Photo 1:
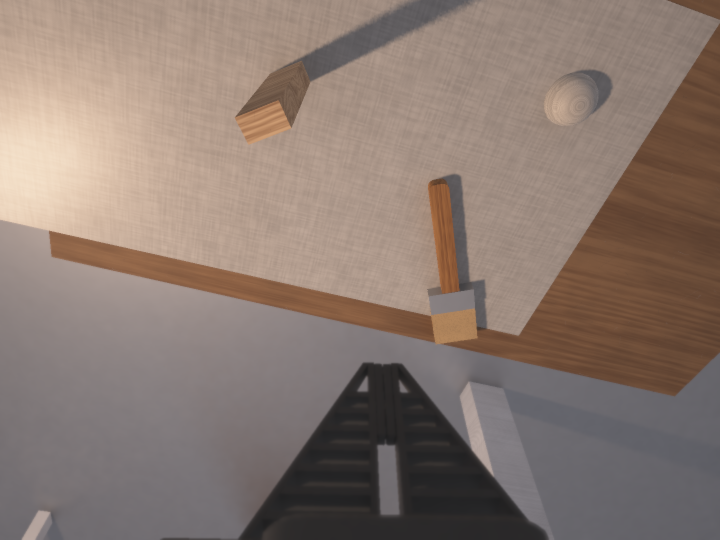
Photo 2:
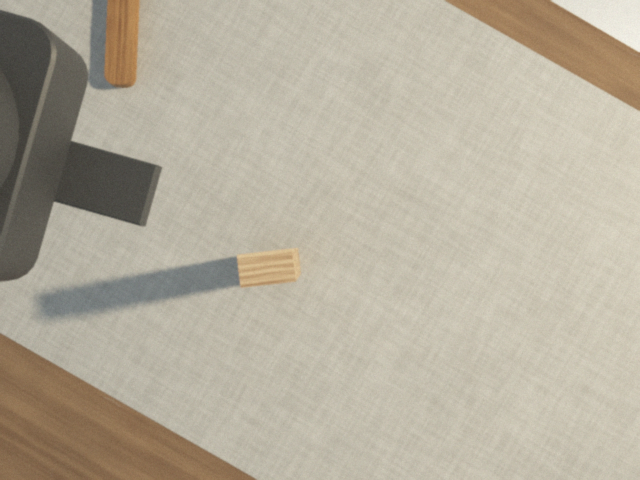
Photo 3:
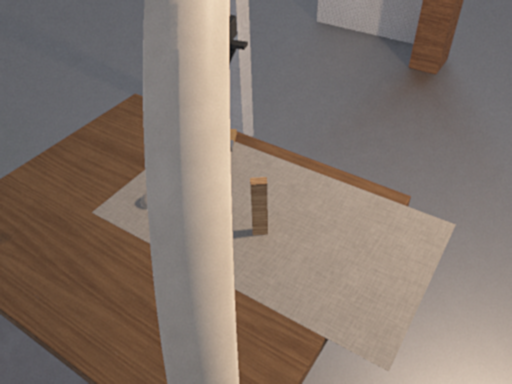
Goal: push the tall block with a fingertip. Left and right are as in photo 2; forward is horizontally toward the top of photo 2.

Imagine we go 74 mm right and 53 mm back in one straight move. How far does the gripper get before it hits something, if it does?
All the way
